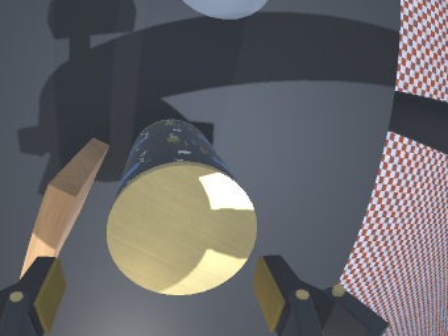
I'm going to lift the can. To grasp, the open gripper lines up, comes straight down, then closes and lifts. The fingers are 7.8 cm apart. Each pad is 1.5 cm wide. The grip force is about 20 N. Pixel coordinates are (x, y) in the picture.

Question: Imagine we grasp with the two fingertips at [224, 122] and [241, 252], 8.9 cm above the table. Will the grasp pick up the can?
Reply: No
